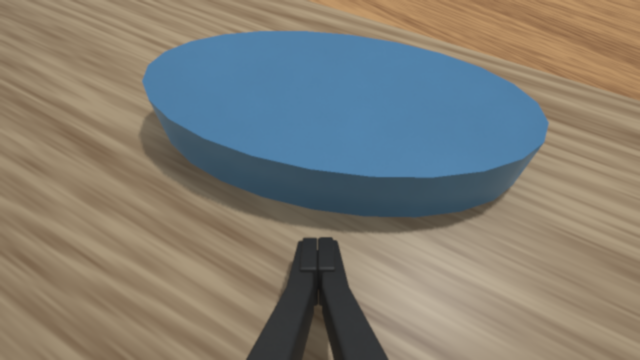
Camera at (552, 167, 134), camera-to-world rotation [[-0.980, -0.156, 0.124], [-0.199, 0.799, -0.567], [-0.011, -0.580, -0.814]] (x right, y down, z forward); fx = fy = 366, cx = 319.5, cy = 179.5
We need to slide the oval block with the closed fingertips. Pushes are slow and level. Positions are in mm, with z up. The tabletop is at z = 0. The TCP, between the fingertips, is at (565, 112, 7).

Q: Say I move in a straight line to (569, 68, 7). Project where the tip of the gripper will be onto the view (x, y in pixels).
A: (329, 160)

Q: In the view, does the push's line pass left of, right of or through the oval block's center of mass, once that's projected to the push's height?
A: Through it

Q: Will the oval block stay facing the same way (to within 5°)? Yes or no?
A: Yes

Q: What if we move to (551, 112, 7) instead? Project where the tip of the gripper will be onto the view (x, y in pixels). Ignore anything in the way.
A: (355, 261)

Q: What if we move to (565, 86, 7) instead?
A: (330, 196)
